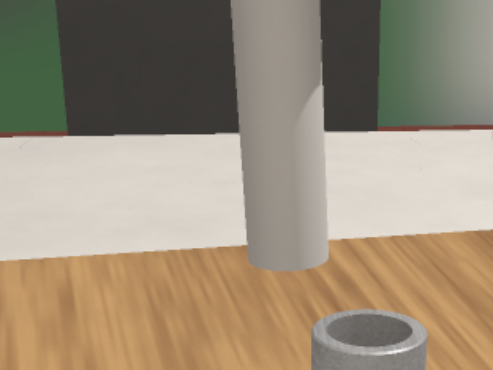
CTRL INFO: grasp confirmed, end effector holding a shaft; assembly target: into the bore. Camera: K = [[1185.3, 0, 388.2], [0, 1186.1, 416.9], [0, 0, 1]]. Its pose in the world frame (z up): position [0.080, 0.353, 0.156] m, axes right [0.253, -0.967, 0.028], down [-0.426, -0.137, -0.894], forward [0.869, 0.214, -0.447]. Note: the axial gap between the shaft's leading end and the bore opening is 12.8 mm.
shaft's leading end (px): (288, 257)
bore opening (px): (369, 329)
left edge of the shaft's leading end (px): (248, 258)
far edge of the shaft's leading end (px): (289, 244)
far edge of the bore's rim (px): (368, 314)
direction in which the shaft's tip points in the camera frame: [0.01, 0.89, 0.46]
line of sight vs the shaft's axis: 71°
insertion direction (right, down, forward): [-0.03, 0.89, 0.45]
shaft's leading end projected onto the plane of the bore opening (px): (289, 319)

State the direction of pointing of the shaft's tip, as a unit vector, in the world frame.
[0.02, -0.03, -1.00]

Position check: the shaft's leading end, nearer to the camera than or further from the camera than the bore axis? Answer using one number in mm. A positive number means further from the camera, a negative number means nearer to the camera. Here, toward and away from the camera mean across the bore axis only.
4.8

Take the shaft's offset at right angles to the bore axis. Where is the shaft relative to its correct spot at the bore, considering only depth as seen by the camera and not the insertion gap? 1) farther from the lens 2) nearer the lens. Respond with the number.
1

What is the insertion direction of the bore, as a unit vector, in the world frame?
[0.00, 0.00, -1.00]

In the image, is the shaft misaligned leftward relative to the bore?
Yes

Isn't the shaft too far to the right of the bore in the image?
No

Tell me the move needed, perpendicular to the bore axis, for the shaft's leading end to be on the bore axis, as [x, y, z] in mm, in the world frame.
[0.0, -16.4, 0.0]

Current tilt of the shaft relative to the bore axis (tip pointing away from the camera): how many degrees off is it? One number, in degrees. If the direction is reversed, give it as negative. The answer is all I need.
0

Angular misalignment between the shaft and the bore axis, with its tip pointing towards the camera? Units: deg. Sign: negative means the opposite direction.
0

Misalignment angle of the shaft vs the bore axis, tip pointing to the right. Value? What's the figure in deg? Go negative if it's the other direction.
2

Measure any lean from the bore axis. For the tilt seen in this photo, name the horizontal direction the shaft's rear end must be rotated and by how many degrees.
Right, 2°

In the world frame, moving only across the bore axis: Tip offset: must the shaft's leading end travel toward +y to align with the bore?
no
